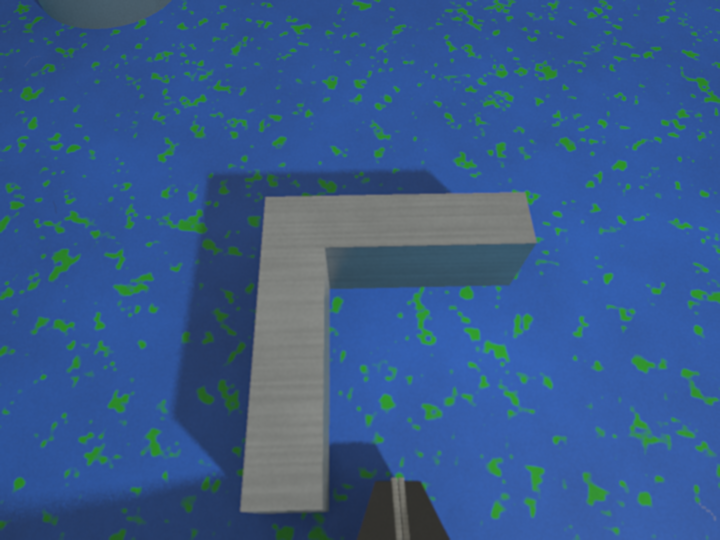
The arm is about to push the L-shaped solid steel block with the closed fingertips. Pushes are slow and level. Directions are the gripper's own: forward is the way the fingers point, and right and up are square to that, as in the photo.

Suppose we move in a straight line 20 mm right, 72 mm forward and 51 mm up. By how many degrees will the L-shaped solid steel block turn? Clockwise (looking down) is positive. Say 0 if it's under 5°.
-24

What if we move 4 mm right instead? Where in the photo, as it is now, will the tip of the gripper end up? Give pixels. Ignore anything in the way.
(413, 494)

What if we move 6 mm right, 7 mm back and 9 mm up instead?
(426, 494)
